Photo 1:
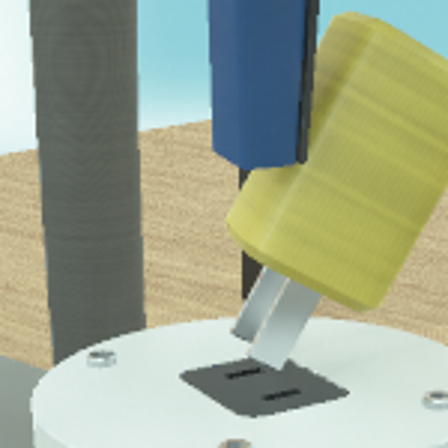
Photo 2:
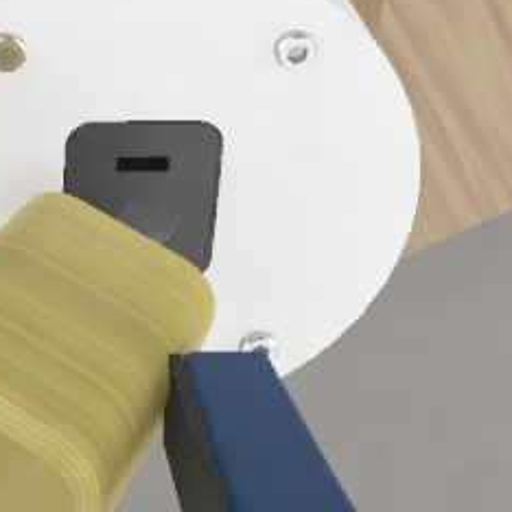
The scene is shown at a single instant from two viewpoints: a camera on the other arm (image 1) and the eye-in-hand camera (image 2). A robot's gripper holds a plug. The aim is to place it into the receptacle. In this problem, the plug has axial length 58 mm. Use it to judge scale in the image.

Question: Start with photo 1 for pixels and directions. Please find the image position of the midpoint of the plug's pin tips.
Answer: [253, 351]
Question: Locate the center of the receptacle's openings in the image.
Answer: [262, 383]
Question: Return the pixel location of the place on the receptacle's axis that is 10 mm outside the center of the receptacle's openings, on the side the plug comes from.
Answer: [261, 328]
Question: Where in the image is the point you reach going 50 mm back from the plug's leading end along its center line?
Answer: [396, 89]
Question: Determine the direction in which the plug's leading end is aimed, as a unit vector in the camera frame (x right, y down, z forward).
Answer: [-0.48, 0.86, 0.17]
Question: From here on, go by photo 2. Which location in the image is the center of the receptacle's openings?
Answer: [140, 203]
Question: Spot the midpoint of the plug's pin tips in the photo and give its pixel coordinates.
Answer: [142, 244]
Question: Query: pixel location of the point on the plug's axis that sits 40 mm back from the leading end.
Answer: [23, 402]
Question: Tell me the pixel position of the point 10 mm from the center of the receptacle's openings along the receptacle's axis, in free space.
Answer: [152, 249]
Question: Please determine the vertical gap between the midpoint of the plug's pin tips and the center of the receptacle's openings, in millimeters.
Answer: 4.8 mm
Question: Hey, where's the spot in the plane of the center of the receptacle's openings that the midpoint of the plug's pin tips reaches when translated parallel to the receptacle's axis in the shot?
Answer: [137, 222]
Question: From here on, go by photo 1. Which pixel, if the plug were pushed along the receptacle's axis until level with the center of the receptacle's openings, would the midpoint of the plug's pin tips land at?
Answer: [254, 378]
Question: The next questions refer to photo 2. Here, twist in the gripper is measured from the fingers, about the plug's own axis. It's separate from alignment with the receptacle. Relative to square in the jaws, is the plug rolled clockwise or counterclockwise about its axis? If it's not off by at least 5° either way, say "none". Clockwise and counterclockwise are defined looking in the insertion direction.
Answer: clockwise
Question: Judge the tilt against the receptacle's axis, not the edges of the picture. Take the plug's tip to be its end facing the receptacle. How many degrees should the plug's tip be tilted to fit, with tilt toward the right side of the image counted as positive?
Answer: -25°
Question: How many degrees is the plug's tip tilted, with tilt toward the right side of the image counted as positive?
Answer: 25°
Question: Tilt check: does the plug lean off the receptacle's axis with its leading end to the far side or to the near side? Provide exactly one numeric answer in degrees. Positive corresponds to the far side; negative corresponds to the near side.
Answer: 17
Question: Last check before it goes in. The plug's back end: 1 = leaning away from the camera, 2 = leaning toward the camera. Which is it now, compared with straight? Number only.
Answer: 2
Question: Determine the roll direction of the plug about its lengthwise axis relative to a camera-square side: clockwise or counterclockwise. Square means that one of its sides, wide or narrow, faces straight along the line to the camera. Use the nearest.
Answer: counterclockwise
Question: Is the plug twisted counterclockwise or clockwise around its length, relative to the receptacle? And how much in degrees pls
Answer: clockwise, 16°
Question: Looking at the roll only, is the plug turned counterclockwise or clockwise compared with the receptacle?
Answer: clockwise
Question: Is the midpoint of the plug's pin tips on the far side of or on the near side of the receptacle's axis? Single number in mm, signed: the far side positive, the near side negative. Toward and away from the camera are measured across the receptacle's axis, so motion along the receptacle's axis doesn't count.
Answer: 3.0
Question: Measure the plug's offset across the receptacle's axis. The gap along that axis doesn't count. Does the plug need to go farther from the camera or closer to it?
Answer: Closer to the camera, by 3.0 mm.
